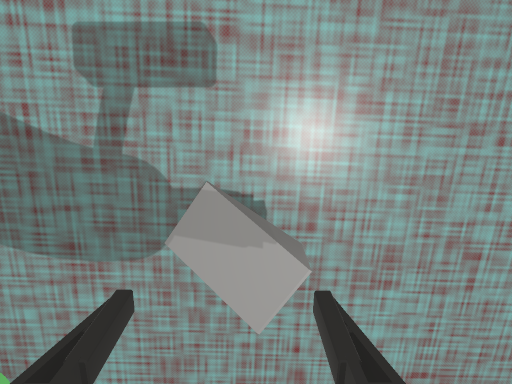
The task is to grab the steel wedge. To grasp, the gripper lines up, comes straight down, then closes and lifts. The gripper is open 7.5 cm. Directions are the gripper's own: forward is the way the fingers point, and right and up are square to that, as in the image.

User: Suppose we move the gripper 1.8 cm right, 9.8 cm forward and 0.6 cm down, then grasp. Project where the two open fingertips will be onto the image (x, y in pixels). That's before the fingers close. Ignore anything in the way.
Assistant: (207, 227) and (310, 228)

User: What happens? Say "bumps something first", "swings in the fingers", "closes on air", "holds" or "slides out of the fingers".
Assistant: bumps something first
